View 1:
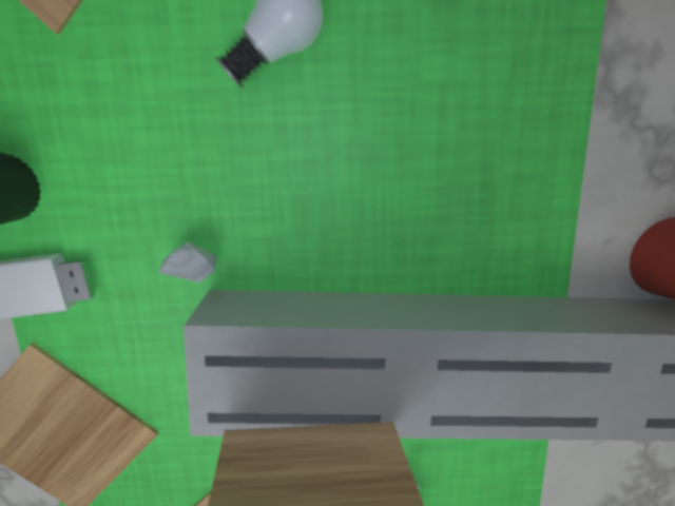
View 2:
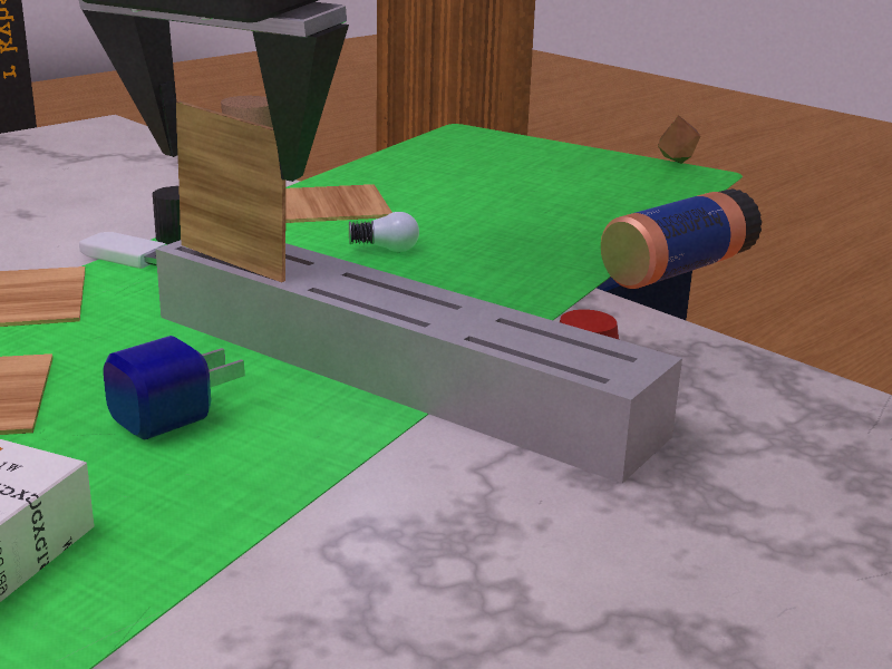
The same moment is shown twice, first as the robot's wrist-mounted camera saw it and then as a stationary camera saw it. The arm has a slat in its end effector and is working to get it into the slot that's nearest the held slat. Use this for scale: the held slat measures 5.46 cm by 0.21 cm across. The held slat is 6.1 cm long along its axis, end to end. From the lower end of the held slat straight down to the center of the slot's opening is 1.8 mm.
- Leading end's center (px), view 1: (310, 428)
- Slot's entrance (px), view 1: (294, 419)
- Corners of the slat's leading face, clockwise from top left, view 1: (225, 429), (392, 421), (392, 427), (225, 434)
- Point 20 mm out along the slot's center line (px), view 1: (291, 466)
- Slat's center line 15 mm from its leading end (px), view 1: (313, 464)
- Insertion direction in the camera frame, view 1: [-0.03, -0.26, 0.96]
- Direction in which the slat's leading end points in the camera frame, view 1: [-0.08, -0.27, 0.96]
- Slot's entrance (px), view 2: (226, 262)
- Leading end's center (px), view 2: (231, 263)
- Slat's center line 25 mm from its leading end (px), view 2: (230, 204)
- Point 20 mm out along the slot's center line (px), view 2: (223, 216)
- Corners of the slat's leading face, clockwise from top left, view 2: (181, 245), (185, 244), (284, 281), (281, 282)
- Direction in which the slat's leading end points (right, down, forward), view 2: [-0.07, 0.89, 0.45]
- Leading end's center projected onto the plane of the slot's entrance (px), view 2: (232, 267)
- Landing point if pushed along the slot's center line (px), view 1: (310, 424)
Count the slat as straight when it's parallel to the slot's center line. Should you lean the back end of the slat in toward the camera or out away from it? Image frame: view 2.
away
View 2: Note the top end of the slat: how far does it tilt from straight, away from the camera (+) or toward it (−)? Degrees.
-2.9°
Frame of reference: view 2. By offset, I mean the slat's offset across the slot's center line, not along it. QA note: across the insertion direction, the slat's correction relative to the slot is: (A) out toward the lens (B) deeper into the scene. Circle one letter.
B
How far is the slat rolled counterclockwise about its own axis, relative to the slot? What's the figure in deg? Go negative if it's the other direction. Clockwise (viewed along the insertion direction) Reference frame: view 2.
+1.2
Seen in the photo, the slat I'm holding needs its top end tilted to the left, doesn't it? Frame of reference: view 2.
Yes
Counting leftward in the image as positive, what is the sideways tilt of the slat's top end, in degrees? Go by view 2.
-1.8°
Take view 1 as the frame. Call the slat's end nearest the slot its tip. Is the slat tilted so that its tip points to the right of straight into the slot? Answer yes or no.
no
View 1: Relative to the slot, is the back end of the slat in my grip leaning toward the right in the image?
Yes
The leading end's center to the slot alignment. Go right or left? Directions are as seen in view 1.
Left
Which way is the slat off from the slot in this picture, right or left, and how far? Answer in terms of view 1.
Right, 5 mm
